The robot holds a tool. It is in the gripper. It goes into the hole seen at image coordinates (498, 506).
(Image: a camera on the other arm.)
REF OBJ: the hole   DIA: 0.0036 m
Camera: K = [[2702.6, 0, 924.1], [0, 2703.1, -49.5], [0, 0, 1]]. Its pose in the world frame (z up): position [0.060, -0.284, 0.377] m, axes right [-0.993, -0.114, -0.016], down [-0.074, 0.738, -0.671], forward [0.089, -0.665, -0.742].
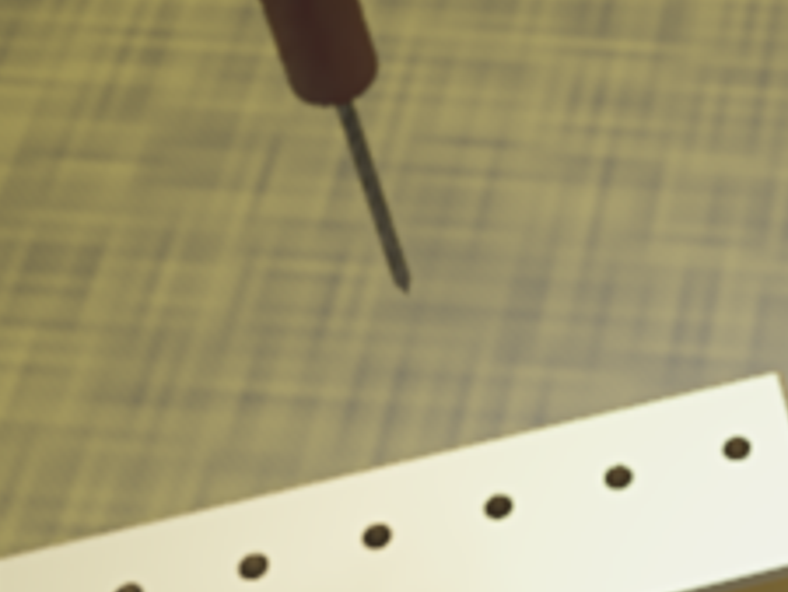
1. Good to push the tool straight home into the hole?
Not yet. Tilt the tool's tail end 2° farther from the camera, pivoting on its tip. Shift the tool 3 mm right and 10 mm closer to the camera. Then push it straight in.
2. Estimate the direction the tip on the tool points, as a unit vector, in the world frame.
[-0.01, -0.05, -1.00]
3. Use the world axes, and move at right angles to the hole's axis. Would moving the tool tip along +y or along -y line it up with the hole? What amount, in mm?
+y, 7 mm
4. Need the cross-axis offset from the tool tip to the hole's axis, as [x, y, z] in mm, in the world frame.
[-7.3, 7.4, 0.0]
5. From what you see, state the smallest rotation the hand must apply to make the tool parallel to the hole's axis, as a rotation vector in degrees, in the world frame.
[3, 0, 0]
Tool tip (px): [406, 294]
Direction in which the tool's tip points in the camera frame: [0.03, 0.63, 0.77]
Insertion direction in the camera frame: [0.02, 0.67, 0.74]
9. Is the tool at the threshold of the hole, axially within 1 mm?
No
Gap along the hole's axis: 27 mm
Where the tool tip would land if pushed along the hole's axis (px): [446, 440]
